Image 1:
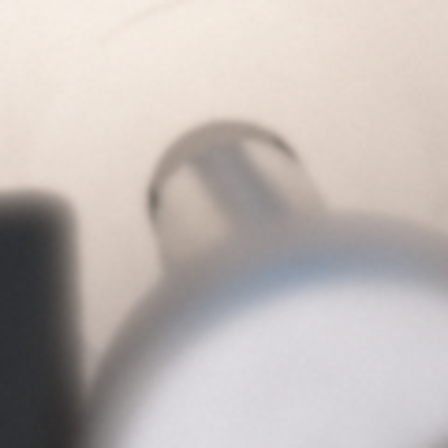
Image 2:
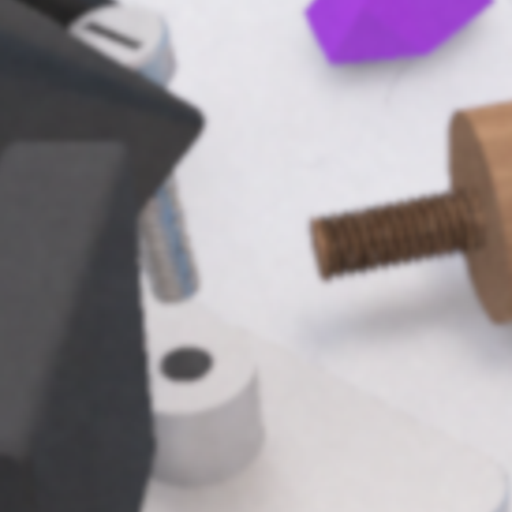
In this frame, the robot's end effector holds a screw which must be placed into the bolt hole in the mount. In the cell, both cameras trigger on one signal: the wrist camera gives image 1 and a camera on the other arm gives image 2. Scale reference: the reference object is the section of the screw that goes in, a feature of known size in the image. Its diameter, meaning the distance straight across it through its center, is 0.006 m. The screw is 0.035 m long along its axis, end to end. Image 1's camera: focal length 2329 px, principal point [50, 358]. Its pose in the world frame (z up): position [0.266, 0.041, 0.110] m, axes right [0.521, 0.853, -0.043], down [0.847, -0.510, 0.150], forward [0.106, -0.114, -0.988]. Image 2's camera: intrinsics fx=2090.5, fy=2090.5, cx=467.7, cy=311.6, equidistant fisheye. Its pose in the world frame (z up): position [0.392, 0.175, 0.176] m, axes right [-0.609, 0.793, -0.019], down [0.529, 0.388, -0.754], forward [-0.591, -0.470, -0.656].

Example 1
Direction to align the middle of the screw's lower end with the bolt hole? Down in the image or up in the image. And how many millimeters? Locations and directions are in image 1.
0 mm
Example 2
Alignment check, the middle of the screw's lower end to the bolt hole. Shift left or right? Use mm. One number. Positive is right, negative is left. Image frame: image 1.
0
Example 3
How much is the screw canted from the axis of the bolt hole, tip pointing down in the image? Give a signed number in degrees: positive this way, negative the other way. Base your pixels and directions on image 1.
-5
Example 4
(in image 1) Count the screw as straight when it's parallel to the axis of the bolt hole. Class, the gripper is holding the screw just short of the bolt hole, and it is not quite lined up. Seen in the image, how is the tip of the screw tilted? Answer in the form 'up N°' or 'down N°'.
up 5°
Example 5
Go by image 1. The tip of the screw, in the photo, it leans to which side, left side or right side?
left
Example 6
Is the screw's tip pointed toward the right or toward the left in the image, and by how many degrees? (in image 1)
Toward the left, 2°
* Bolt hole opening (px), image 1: [228, 199]
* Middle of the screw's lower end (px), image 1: [238, 222]
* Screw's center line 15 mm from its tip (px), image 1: [274, 314]
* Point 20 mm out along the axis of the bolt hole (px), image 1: [248, 251]
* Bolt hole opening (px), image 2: [186, 364]
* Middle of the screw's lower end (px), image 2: [176, 287]
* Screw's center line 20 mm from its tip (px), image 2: [141, 150]
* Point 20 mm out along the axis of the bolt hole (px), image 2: [166, 227]
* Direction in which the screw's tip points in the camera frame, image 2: [0.09, 0.71, 0.70]
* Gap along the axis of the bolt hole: 11 mm
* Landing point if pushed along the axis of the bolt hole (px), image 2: [187, 363]
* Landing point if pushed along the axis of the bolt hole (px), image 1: [228, 196]
